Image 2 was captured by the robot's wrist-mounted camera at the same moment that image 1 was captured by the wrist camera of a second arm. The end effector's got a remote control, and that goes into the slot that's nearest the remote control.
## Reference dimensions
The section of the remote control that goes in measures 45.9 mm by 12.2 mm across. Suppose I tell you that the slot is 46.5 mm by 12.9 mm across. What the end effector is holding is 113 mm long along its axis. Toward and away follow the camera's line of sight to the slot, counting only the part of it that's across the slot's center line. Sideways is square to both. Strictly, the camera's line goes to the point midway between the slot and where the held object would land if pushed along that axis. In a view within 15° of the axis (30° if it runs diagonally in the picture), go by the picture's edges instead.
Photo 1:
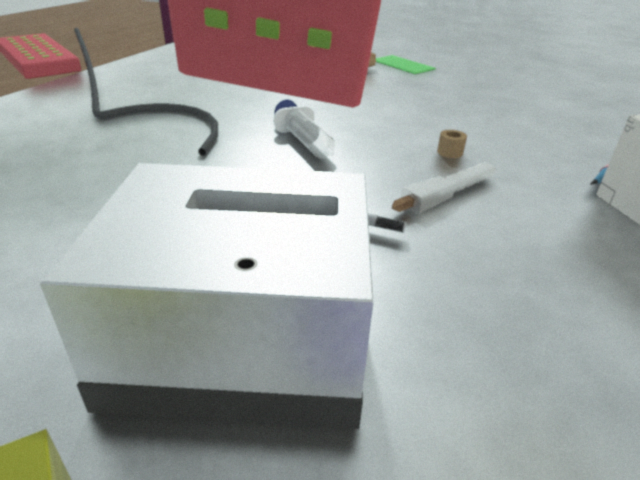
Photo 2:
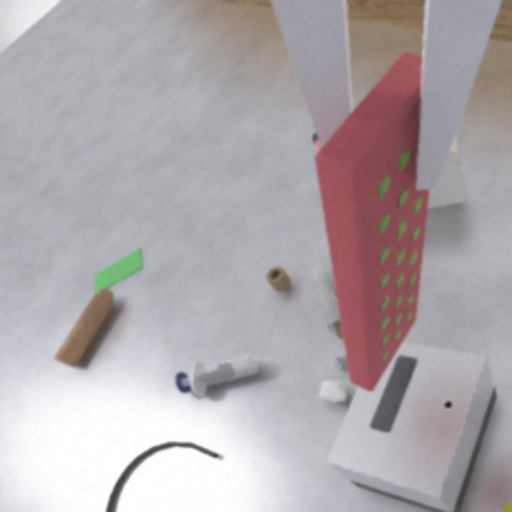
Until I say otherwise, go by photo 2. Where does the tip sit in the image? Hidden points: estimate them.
(384, 350)
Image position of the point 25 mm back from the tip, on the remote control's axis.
(383, 318)
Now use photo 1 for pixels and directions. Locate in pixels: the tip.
(273, 80)
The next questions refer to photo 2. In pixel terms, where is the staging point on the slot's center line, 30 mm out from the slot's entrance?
(376, 365)
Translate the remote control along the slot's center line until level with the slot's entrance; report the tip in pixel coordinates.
(405, 387)
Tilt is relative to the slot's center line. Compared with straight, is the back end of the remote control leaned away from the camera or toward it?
Toward the camera
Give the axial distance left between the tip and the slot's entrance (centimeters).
3.88
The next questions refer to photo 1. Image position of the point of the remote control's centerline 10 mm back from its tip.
(274, 43)
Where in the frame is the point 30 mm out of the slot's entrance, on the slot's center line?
(259, 106)
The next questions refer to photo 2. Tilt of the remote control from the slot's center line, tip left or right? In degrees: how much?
15° left
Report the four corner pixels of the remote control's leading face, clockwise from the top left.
(396, 312), (413, 320), (370, 390), (352, 381)
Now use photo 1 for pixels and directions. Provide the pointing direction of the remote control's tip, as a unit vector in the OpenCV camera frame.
[-0.10, 0.61, 0.78]
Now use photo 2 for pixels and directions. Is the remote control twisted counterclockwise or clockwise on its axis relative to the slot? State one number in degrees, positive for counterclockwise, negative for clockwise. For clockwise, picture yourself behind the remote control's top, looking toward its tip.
-6
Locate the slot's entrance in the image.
(394, 392)
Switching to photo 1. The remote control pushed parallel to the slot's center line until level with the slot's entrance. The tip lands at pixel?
(276, 211)
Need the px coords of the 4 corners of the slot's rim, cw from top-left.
(194, 188), (339, 195), (338, 216), (183, 208)
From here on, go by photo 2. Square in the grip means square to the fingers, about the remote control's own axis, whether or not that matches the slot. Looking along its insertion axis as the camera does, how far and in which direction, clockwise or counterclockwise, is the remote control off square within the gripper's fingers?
It's 28° clockwise off square in the fingers.
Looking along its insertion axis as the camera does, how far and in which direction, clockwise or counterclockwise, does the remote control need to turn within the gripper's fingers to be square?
It needs to turn 28° counterclockwise in the fingers.
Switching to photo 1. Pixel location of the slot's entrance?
(263, 202)
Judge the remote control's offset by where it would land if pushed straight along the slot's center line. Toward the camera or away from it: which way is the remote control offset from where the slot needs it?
Toward
